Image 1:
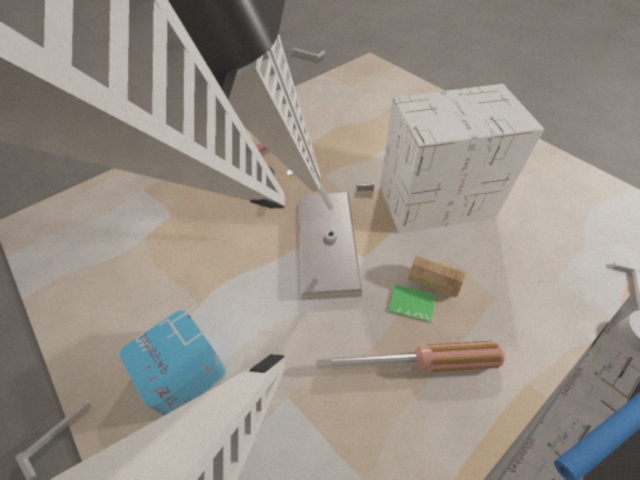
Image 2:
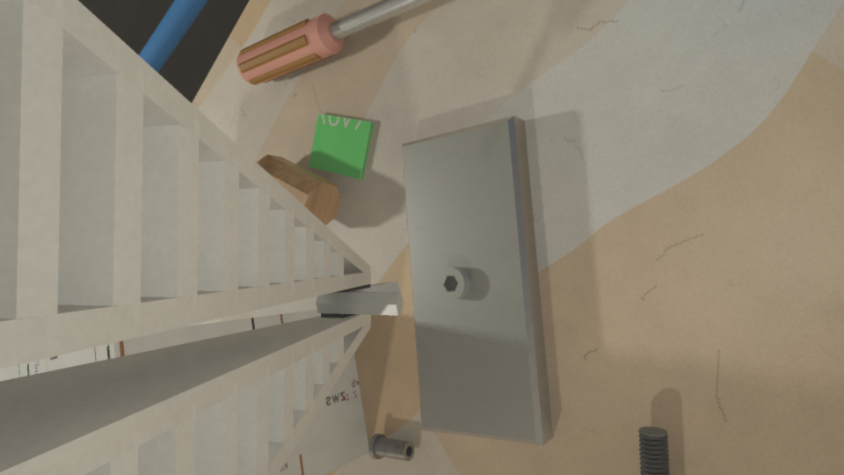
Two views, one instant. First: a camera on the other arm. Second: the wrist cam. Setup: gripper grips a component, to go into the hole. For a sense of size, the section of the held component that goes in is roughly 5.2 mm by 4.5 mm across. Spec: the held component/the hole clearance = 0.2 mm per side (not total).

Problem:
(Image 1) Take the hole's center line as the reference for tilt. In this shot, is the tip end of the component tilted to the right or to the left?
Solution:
It's tilted to the right.
